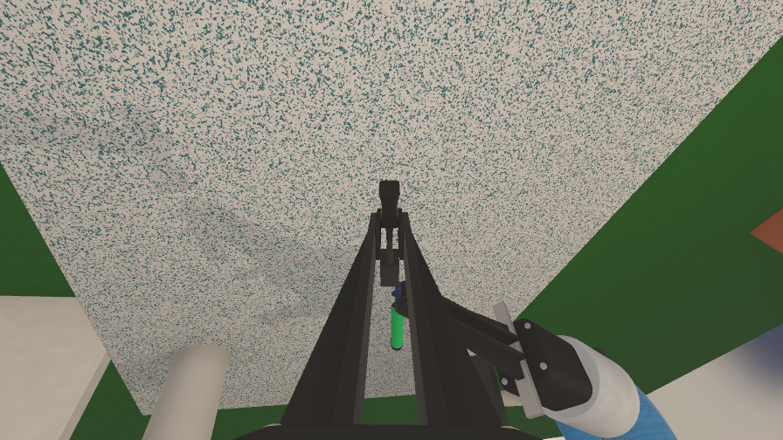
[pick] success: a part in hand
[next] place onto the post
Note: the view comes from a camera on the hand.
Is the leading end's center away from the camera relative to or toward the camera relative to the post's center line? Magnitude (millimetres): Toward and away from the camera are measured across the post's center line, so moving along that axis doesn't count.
0.4 mm toward
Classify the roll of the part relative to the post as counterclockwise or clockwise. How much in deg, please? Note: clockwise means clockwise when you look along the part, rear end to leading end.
0°
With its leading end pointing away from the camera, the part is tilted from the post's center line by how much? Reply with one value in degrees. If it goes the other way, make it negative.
0
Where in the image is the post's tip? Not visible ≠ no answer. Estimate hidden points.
(398, 284)
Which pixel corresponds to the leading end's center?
(389, 277)
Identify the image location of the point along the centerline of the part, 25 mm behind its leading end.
(389, 250)
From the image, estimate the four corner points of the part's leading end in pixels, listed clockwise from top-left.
(381, 269), (398, 269), (398, 287), (380, 287)
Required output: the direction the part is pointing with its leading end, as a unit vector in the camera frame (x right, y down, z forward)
[0.02, 0.77, 0.64]
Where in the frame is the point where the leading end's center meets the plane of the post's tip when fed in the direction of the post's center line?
(389, 285)
